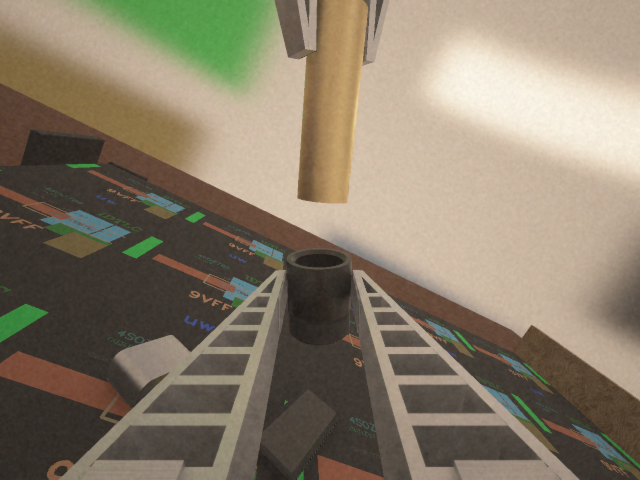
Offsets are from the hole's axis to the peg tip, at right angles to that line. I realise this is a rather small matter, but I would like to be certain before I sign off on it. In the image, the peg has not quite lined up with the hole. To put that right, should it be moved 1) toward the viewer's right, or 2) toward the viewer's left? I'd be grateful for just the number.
2
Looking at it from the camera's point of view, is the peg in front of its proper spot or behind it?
front
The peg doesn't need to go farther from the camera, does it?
Yes, it does.
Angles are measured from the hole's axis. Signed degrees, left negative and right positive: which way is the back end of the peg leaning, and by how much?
+5°
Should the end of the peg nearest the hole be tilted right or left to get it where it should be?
right
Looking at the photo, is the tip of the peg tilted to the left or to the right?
To the left.
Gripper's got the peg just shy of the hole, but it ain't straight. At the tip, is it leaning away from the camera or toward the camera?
Toward
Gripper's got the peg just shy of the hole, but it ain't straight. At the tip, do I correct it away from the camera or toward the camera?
Away
